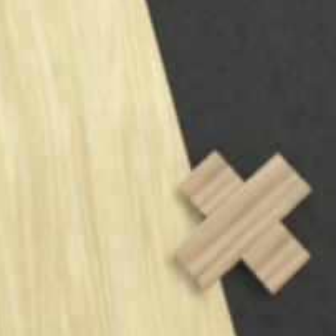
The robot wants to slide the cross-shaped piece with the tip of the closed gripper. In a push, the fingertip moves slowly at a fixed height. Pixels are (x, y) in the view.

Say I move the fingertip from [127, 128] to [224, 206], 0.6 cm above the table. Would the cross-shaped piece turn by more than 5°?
No.
